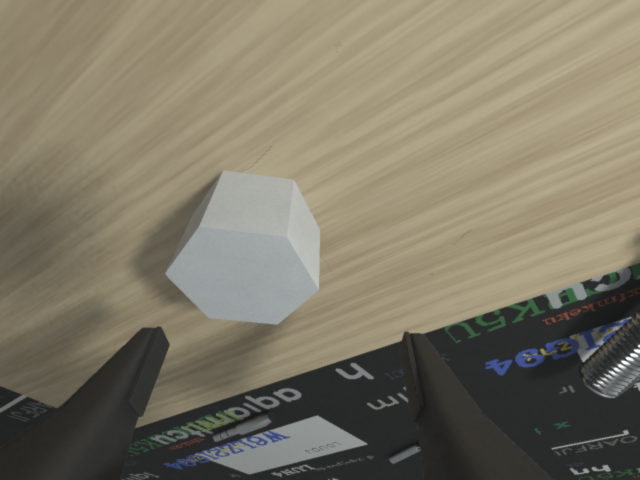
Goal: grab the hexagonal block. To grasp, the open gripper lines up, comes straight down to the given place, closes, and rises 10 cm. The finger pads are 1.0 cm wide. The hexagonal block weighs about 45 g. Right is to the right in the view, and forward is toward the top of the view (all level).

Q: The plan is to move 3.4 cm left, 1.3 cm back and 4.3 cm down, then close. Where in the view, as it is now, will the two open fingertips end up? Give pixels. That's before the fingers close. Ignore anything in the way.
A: (128, 263) and (298, 267)

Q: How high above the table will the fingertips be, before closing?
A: 0.5 cm

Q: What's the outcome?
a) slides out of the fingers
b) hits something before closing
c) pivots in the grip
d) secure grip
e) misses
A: b

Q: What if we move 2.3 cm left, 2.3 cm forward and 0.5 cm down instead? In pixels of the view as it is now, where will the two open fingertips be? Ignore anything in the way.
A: (62, 270) and (324, 276)

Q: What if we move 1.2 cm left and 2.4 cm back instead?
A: (151, 374) and (355, 378)

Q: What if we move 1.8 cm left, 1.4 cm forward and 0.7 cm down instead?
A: (99, 285) and (343, 291)

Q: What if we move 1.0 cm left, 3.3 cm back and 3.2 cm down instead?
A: (190, 314) and (354, 317)

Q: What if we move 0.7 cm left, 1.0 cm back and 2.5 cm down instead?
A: (179, 293) and (368, 297)

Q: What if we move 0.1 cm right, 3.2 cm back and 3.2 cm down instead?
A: (214, 314) and (379, 317)
